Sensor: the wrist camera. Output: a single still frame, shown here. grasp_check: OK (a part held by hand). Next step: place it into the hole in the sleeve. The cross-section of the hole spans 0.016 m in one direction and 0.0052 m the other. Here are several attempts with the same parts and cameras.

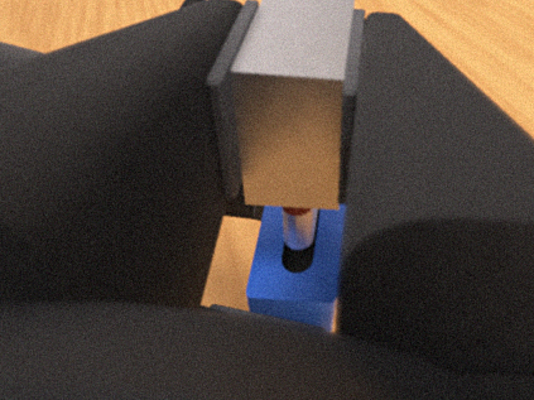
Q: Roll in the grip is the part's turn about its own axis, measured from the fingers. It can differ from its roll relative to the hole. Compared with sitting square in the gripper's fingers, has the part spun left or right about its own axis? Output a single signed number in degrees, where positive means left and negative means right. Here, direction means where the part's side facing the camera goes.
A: 0
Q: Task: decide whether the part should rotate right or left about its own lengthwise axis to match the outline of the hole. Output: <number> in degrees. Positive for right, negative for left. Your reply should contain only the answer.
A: 0
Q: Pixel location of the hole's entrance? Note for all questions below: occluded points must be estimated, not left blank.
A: (302, 228)

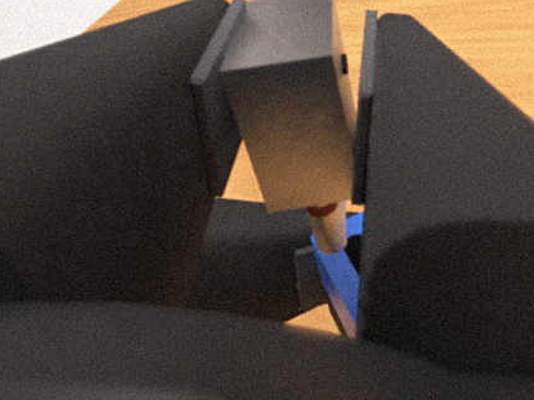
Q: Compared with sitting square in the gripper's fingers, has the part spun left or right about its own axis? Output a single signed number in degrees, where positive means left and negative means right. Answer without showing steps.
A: -5
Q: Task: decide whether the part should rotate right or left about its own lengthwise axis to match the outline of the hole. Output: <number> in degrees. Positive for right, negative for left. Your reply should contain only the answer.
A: 22
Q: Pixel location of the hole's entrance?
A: (368, 264)

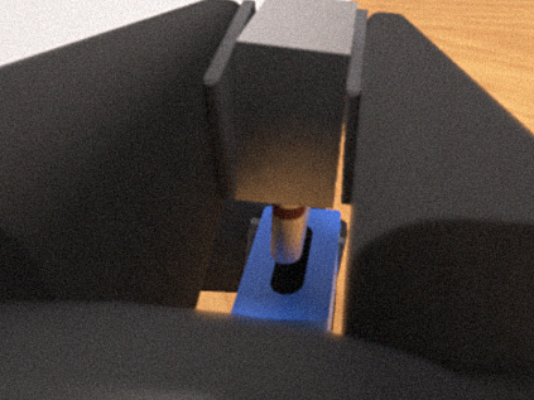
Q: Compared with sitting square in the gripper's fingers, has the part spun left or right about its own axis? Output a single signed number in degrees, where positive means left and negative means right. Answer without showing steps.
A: 0
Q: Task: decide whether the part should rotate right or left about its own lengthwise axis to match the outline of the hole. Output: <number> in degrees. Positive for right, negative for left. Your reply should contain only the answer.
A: 0
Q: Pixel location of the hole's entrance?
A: (292, 256)
